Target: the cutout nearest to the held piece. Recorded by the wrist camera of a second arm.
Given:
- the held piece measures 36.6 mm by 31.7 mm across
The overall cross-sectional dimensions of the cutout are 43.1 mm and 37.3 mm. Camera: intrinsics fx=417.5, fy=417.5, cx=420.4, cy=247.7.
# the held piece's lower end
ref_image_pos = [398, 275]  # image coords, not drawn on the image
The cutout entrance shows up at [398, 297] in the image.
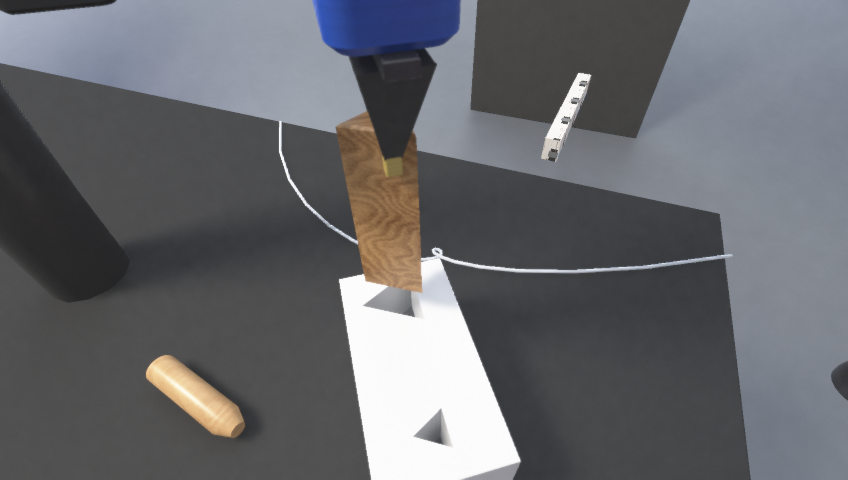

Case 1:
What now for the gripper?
Move the held piece 0.1 cm left. Then push it straight in.
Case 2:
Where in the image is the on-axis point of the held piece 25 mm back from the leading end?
[396, 248]
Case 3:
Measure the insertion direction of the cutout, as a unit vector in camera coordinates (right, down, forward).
[0.03, 0.69, 0.72]
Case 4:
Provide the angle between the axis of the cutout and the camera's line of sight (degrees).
37°
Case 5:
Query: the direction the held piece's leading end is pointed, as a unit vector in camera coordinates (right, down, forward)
[0.03, 0.69, 0.72]
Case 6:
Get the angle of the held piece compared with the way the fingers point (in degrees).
0°
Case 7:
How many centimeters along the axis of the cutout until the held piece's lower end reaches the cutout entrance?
2.2 cm
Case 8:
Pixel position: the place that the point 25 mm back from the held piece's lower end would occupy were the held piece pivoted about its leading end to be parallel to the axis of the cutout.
[396, 248]
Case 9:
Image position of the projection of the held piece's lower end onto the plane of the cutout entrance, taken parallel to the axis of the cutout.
[400, 297]
